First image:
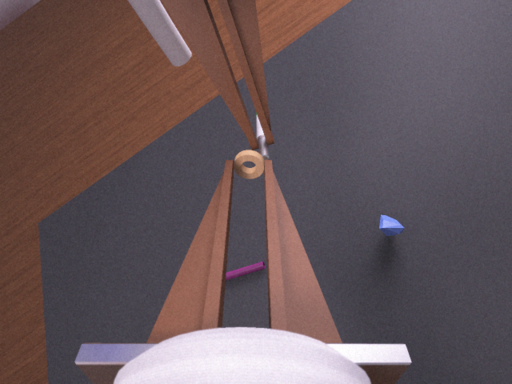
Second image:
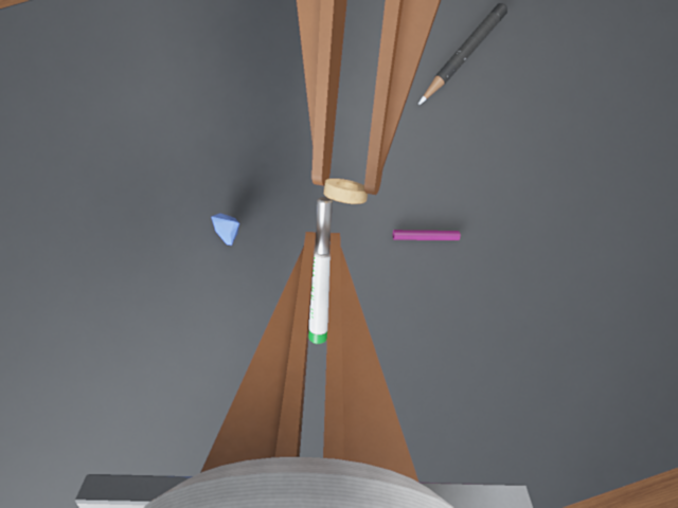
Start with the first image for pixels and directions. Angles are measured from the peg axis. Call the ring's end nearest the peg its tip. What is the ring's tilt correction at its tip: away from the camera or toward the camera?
The tip needs 8° away from the camera.

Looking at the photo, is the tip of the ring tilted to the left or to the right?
To the right.

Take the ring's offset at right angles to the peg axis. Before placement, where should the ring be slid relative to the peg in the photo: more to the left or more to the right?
It should be slid more to the right.
